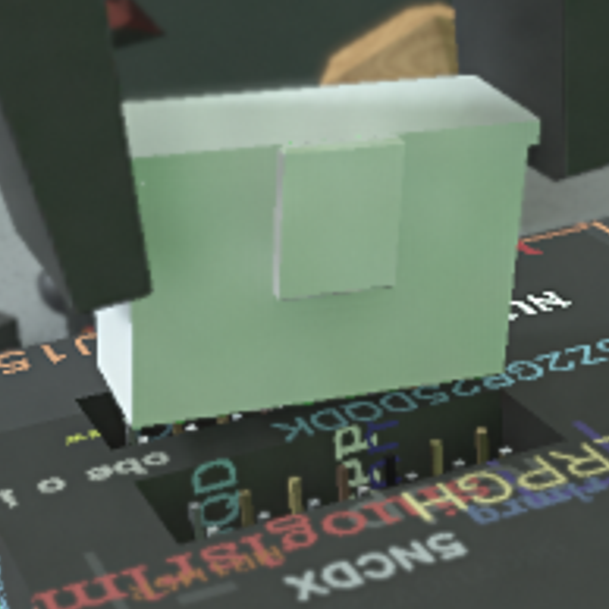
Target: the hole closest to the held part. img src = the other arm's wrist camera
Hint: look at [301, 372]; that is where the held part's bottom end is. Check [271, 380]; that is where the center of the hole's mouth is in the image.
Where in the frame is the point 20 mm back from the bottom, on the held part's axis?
[311, 148]

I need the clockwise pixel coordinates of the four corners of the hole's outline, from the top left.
[74, 399], [412, 319], [467, 362], [110, 450]

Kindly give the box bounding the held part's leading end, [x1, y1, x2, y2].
[97, 320, 502, 431]

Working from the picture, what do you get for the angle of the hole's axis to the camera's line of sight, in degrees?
65°

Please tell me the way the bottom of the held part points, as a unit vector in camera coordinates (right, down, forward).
[-0.05, 0.87, 0.49]

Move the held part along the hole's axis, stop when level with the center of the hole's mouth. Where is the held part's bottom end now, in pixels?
[304, 402]

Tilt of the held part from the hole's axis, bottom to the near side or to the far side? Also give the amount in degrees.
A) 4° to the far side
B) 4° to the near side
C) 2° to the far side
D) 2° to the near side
A

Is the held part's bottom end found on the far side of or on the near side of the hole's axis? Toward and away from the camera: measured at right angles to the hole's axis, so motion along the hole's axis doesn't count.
near side

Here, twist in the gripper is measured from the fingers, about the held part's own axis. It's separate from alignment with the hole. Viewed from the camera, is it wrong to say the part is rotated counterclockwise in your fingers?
Yes

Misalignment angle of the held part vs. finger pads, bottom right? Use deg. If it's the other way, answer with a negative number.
-8

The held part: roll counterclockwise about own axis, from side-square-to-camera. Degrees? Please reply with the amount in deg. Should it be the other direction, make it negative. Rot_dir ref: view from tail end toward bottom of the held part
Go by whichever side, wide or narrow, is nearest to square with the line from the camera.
21

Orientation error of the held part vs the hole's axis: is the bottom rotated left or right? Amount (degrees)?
left, 6°
